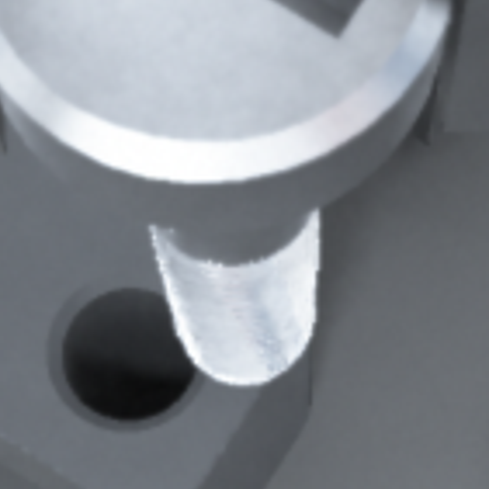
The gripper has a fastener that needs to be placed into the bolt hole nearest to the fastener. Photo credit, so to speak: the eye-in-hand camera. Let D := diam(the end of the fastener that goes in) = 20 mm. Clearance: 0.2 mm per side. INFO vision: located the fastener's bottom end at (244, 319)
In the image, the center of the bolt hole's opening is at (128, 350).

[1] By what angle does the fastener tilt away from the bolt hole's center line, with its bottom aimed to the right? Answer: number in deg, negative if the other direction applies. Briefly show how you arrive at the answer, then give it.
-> Bottom at (244, 319)
50 mm back along its center line: (234, 213)
If it were straight, that would be at (226, 207)
The difference has a component of 7.9 px to the right
At about 8.71 px/mm, that's 7.9 / 8.71 = 0.9 mm
Its top leans asin(0.9 / 50) = 1° that way, so its bottom points to the left
Answer: -1

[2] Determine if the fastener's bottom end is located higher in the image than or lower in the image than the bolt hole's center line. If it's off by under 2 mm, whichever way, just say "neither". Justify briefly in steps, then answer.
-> Bottom at (244, 319), bolt hole at (128, 350)
Gap along the axis ≈ 5.9 mm
Pushed straight in, it lands at (246, 329)
Its miss has a component of 21.3 px toward the top of the picture
Scale that way ≈ 6.55 px/mm
Offset = 21.3 / 6.55 = 3.3 mm
Answer: higher

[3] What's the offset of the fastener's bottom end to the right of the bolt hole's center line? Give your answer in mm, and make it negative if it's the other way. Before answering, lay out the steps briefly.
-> Bottom at (244, 319), bolt hole at (128, 350)
Gap along the axis ≈ 5.9 mm
Pushed straight in, it lands at (246, 329)
Its miss has a component of 117.5 px to the right
Scale that way ≈ 6.74 px/mm
Offset = 117.5 / 6.74 = 17.4 mm
Answer: 17.4
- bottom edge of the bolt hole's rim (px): (127, 418)
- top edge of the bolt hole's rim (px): (129, 284)
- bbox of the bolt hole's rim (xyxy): [59, 284, 197, 418]
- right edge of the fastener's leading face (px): (307, 319)
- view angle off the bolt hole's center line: 15°
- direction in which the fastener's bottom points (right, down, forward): [-0.01, 0.16, 0.99]
